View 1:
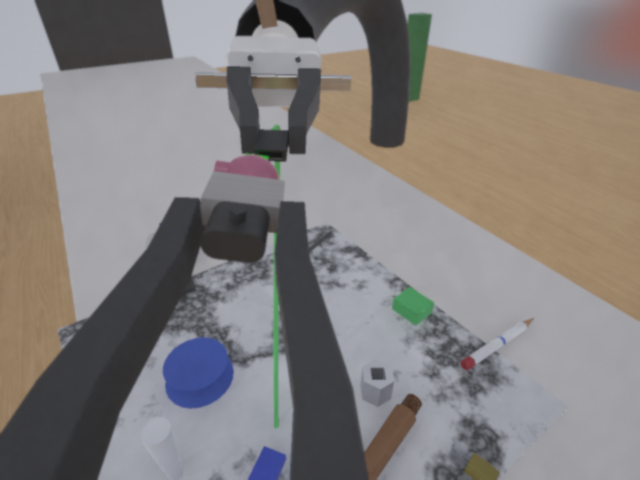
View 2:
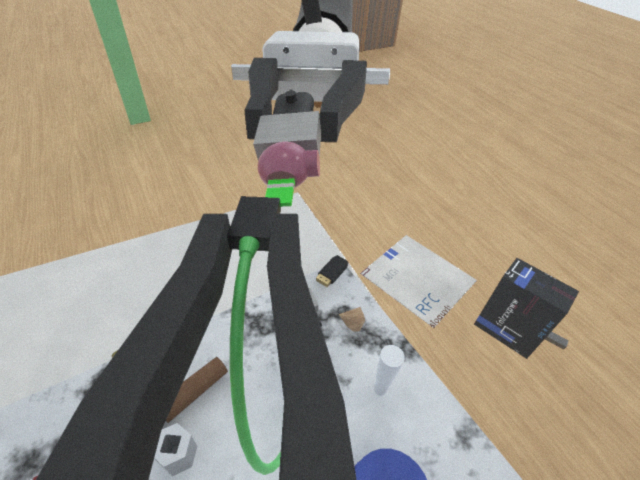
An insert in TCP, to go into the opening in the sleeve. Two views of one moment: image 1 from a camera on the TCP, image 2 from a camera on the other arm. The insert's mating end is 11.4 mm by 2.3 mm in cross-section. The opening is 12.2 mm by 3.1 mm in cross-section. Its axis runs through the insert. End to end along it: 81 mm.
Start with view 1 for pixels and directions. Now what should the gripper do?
Swing the insert's tail end 6 deg away from the camera, pivoting on its tip. Turn it 7 deg counterclockwise, as seen from its tail end. Move the insert 6.3 mm right and 2.4 mm toward the camera. Then slide it straight in.

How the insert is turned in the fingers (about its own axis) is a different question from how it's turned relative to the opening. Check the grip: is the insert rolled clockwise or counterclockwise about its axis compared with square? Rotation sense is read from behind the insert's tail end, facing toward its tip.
Clockwise
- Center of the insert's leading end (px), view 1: [256, 156]
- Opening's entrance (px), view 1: [270, 155]
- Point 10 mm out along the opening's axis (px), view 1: [268, 165]
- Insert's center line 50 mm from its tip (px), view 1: [244, 203]
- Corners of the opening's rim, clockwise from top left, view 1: [258, 152], [282, 153], [282, 158], [258, 157]
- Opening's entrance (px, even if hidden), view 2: [261, 203]
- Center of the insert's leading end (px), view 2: [277, 205]
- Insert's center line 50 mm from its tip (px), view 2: [289, 134]
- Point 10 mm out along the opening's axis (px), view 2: [265, 188]
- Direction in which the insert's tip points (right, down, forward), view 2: [-0.05, 0.75, -0.66]
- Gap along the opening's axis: 0.3 mm
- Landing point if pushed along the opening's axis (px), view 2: [277, 205]
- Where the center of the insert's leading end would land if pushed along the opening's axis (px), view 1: [257, 156]

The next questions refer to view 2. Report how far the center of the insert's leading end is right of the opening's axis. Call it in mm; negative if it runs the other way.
6.7

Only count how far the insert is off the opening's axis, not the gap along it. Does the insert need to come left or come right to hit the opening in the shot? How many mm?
Left, 6.7 mm
